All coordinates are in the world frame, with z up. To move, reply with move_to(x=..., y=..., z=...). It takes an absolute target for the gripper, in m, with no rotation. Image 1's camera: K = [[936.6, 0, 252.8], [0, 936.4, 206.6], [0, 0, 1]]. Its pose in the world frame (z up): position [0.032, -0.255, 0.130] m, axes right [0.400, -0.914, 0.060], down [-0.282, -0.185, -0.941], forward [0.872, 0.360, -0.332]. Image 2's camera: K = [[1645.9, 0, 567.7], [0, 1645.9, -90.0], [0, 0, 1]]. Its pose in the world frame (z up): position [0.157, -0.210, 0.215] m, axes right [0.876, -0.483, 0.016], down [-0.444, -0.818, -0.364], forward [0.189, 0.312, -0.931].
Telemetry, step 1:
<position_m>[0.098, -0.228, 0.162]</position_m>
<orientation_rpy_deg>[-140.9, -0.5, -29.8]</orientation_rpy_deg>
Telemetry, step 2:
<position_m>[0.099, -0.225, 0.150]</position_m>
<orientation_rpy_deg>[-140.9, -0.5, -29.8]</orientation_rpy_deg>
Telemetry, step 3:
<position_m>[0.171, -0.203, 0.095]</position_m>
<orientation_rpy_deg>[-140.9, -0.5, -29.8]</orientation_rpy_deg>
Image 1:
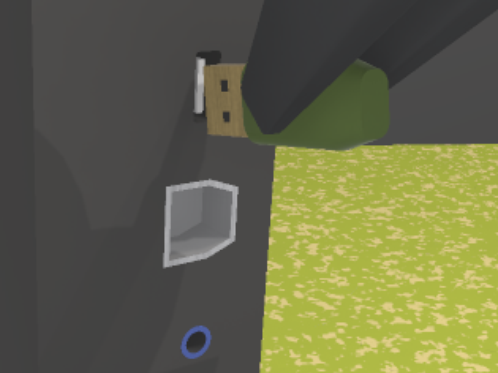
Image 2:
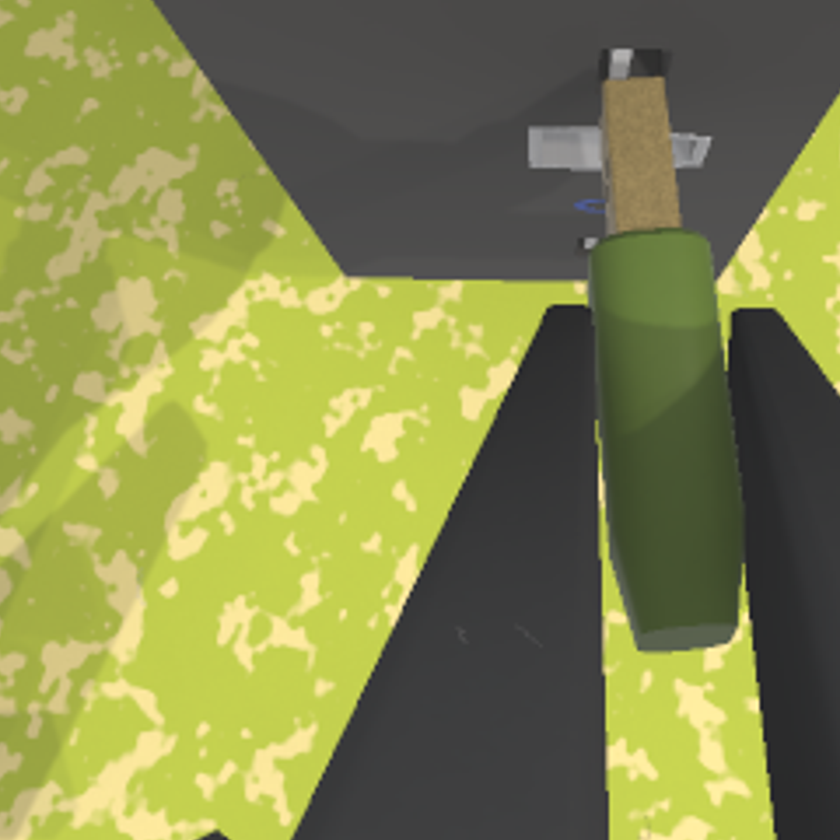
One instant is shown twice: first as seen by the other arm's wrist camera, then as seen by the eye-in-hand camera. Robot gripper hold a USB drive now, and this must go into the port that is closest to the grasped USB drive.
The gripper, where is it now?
[0.171, -0.203, 0.095]
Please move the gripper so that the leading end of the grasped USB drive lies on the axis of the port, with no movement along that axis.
move_to(x=0.171, y=-0.203, z=0.097)
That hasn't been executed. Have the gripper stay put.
move_to(x=0.171, y=-0.203, z=0.095)
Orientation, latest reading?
[-140.9, -0.5, -29.8]
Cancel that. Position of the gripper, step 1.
[0.098, -0.228, 0.162]
